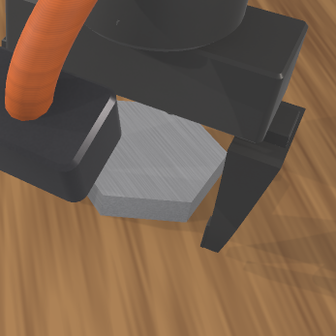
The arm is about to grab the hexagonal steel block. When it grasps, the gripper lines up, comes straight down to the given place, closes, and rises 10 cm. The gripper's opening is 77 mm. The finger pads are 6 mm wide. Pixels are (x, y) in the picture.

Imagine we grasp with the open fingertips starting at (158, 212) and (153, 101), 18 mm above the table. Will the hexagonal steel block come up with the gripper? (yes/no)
no
